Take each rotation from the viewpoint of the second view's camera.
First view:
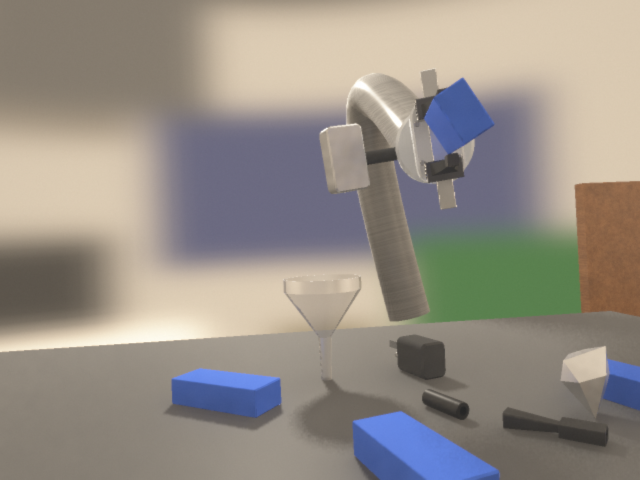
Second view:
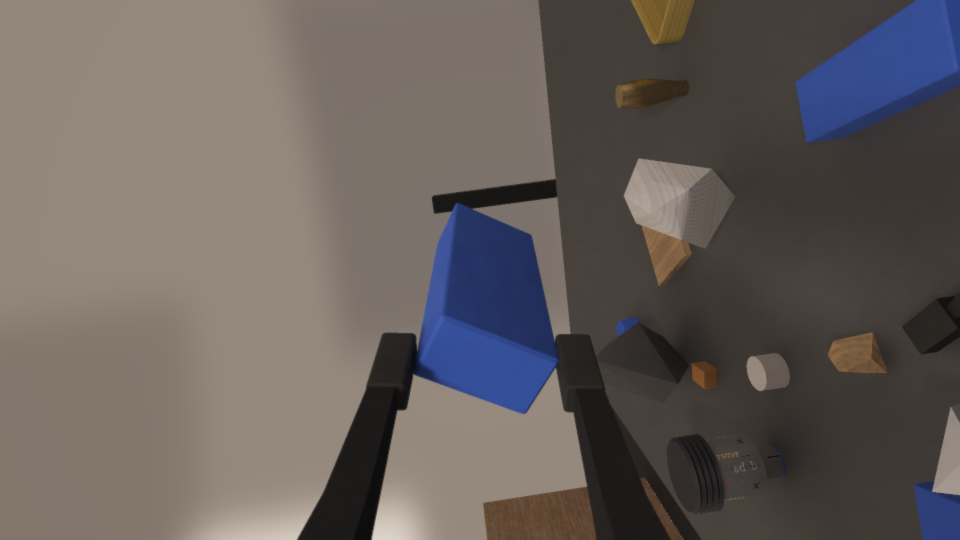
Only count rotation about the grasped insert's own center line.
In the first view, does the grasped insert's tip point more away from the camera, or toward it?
toward
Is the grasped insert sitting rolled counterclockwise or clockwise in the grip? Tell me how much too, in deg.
clockwise, 25°
